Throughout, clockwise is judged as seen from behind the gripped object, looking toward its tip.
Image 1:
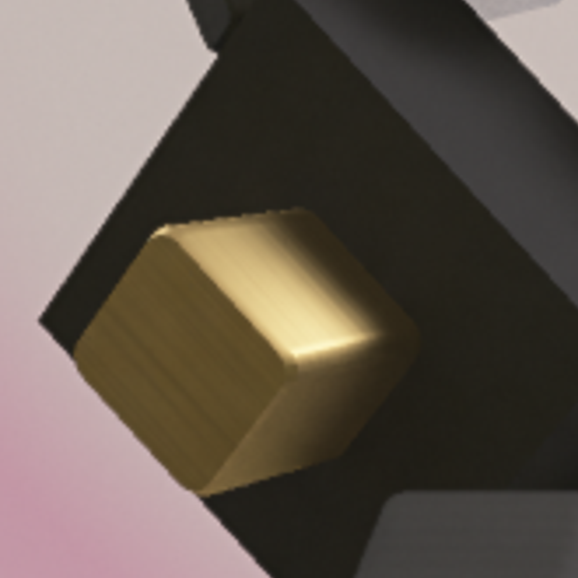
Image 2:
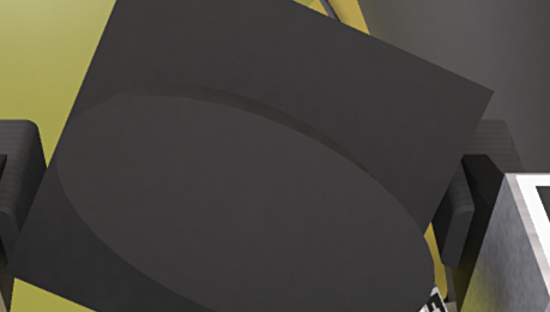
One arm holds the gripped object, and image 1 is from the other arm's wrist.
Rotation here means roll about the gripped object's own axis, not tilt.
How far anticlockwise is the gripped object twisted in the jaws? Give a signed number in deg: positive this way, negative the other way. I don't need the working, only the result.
-24
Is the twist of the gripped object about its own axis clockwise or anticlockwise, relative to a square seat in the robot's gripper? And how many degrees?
clockwise, 24°
